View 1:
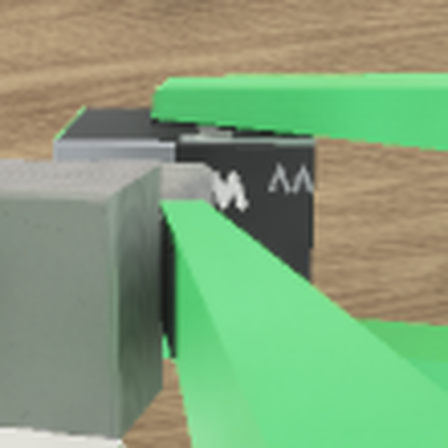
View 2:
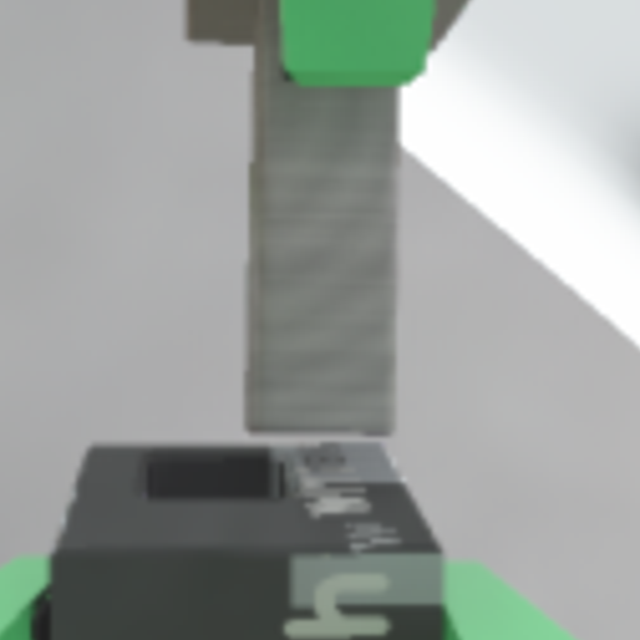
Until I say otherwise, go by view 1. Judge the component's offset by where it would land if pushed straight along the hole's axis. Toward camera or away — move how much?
11 mm away from the camera.
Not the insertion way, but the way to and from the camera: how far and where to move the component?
11 mm farther from the camera
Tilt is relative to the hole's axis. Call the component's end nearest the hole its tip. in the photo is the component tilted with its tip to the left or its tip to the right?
right
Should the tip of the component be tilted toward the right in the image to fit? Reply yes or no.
no
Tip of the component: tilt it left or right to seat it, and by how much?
Left by 11°
